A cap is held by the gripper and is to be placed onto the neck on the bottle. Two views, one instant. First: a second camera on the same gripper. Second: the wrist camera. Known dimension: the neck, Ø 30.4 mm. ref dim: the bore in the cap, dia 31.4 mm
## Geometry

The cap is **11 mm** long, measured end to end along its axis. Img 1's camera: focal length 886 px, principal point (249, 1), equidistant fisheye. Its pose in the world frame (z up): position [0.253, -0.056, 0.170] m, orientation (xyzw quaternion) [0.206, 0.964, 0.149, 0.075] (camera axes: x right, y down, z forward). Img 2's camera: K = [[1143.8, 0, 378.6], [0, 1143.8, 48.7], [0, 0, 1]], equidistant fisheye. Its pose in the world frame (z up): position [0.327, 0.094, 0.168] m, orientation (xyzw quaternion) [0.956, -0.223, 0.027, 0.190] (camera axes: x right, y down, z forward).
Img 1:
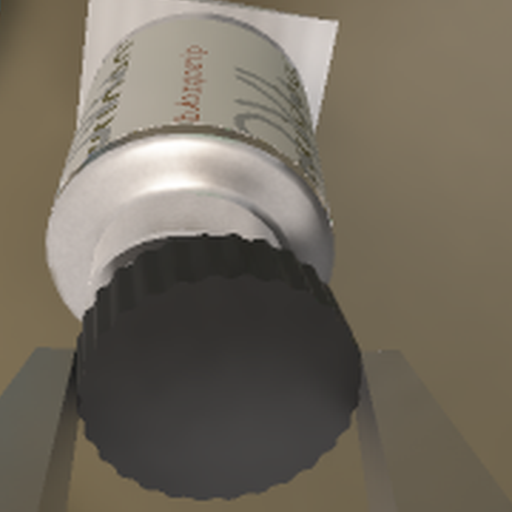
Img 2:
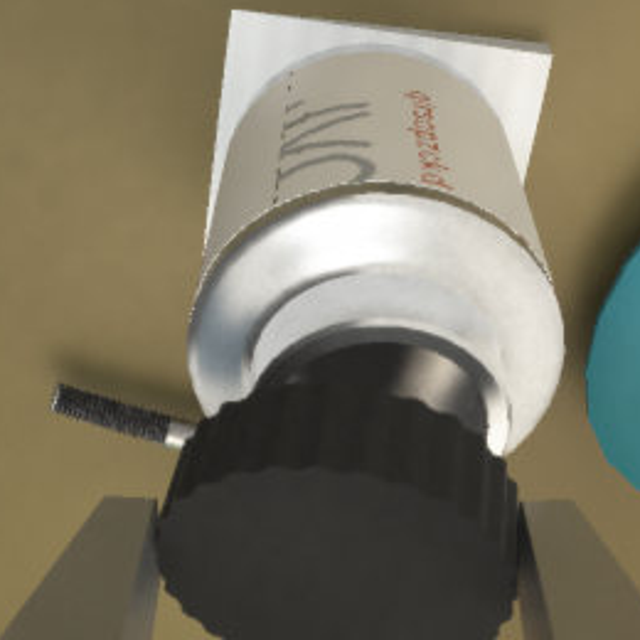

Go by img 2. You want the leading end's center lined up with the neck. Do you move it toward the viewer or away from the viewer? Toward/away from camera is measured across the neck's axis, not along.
toward
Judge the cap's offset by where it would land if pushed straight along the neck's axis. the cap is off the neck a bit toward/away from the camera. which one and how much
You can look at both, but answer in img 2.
away, 1.8 mm
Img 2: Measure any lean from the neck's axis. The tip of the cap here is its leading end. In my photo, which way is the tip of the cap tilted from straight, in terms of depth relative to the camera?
Toward the camera
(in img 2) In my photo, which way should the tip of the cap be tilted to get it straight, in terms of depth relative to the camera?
Away from the camera
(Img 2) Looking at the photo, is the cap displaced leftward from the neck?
Yes
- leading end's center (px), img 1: (211, 350)
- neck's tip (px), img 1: (187, 315)
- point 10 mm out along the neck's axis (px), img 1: (184, 360)
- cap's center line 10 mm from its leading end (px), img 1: (221, 393)
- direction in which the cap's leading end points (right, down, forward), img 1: [-0.16, -0.20, 0.97]
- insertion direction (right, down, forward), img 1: [-0.03, -0.34, 0.94]
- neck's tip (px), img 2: (379, 431)
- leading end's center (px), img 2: (346, 503)
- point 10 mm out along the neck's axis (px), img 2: (381, 489)
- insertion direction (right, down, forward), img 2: [-0.03, -0.34, 0.94]
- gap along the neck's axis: 10.1 mm
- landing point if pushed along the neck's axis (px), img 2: (346, 444)
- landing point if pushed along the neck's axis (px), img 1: (212, 305)
